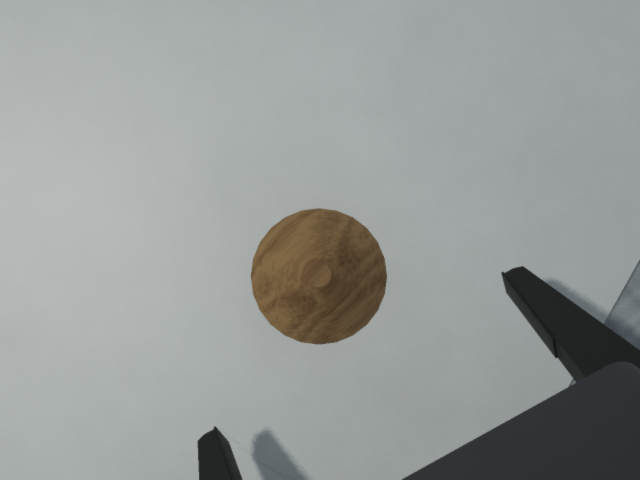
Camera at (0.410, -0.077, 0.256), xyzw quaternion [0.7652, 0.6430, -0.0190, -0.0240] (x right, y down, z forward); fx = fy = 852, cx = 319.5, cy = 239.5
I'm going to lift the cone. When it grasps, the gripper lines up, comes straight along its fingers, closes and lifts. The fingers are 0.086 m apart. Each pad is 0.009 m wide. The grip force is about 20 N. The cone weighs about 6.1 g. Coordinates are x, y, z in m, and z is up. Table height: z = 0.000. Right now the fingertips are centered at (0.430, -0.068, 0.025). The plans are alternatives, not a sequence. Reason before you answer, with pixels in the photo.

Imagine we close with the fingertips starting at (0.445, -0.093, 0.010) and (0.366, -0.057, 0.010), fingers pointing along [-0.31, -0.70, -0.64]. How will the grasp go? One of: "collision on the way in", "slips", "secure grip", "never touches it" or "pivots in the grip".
Open fingertips: (284, 421) and (358, 132)
Their height above the table: 0.010 m
Way in: clear.
The fingers overlap it by 0.008 m from their tips.
They meet a corner or a slope.
That's too steep for friction to hold.
Answer: slips

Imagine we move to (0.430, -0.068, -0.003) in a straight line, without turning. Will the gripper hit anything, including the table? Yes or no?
Path of the gripper's tip: (363, 357) to (358, 350)
Height above the table: 0.025 m to -0.003 m
After 0.021 m, a finger hits the table at (490, 291).
Answer: Yes
